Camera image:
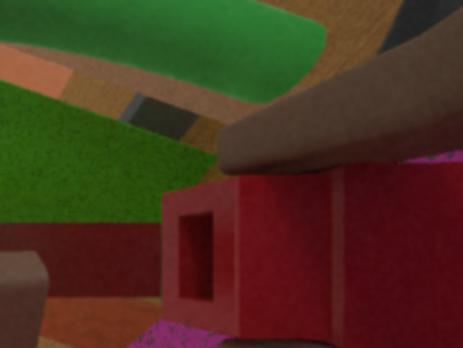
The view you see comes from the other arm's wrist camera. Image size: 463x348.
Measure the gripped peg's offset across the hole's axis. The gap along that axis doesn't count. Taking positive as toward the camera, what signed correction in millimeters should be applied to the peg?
+3 mm
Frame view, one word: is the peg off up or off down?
down
